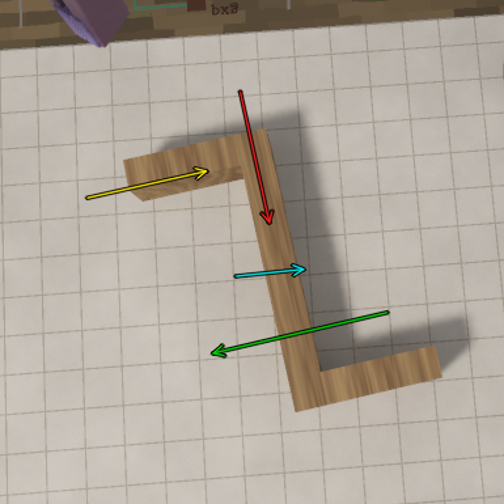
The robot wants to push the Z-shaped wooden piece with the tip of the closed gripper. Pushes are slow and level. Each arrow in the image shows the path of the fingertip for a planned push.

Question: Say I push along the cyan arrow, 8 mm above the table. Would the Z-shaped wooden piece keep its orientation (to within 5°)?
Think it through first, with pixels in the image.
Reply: The push goes from (235, 276) to (303, 269).
In the image, it goes mostly right.
The center of mass is at (282, 270).
The push's line passes through the center of mass.
Pushing right, through the center of mass, slides it with almost no turn.
Answer: Yes
